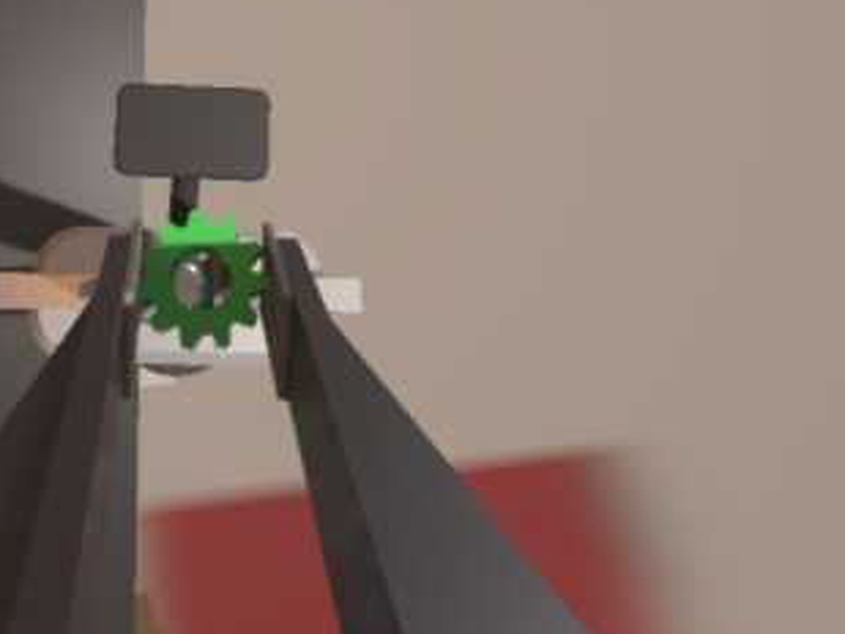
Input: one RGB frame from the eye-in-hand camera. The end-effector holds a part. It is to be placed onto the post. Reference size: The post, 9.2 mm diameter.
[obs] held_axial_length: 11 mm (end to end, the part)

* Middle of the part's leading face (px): (203, 284)
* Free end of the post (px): (181, 285)
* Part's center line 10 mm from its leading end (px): (200, 278)
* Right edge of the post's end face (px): (199, 285)
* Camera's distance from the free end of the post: 15.7 cm
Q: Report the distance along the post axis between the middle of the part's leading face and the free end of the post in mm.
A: Unclear from nearly end-on: roughly 0 to 14 mm. A side view would settle it.
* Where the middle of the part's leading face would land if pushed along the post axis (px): (203, 284)
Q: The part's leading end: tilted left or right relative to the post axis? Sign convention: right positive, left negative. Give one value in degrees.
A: 5.6
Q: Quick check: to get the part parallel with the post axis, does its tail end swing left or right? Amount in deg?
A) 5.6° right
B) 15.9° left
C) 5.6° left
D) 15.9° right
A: A
